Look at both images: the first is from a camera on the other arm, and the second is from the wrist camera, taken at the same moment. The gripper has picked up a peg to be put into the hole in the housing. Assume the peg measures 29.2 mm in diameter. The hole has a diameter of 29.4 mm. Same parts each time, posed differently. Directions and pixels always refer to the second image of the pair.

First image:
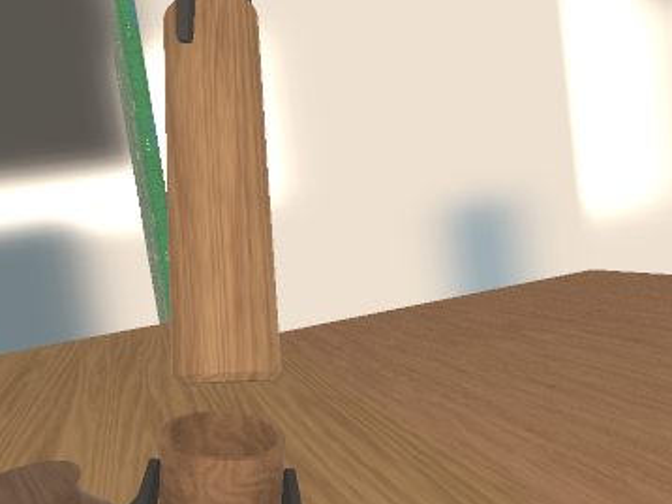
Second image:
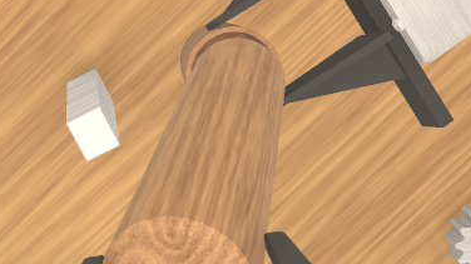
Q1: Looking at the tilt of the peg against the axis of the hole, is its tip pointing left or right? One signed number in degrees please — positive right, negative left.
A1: 12.3

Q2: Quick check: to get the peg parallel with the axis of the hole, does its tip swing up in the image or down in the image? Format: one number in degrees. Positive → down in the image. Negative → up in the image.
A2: 14.6

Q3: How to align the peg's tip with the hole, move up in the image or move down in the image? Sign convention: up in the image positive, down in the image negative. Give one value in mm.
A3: 0.0

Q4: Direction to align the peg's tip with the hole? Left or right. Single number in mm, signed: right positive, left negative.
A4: 0.0

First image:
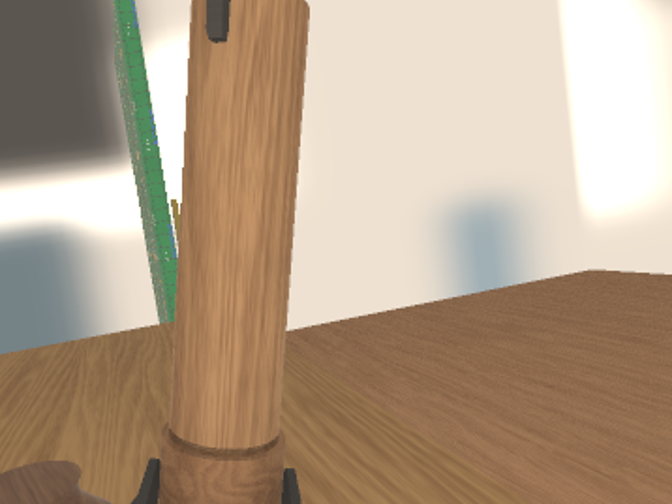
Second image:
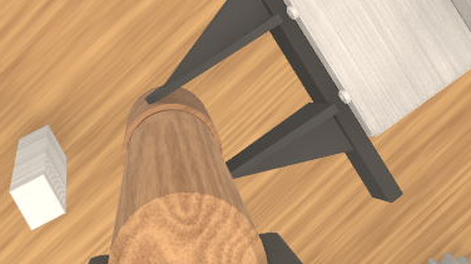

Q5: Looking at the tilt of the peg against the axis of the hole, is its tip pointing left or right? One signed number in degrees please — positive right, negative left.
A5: 0.0

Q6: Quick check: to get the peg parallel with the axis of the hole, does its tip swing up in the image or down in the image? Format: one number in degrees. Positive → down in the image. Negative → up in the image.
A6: -0.3

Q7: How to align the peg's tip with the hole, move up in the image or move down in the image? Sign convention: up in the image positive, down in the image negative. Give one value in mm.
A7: 0.0

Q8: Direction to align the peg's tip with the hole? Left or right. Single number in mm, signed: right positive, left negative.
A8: 0.0
